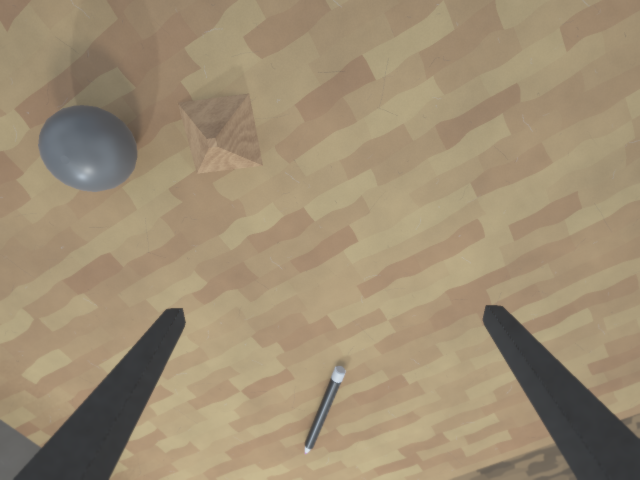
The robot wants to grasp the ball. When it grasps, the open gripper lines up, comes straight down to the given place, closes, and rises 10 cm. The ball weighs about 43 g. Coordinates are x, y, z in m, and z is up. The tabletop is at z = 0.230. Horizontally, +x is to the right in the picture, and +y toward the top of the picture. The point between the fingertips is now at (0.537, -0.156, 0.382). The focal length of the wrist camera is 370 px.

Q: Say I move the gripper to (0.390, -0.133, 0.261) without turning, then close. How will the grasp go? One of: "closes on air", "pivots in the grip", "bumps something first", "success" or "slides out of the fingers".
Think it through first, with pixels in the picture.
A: Open fingertips: (3, 160) and (171, 159)
Their height above the table: 0.031 m
Way in: clear.
The fingers overlap it by 0.020 m from their tips.
Width at the pads: 0.049 m
Once gripped, the pads press on it about 15° from head-on.
Weight: about 43 g
Center of mass: (90, 149), 0.005 m horizontally from the middle of where it's gripped
The pads can hold that.
Answer: success

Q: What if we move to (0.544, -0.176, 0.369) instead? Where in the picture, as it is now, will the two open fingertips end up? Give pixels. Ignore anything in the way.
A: (220, 335) and (478, 333)

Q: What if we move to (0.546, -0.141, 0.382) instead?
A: (204, 278) and (519, 275)
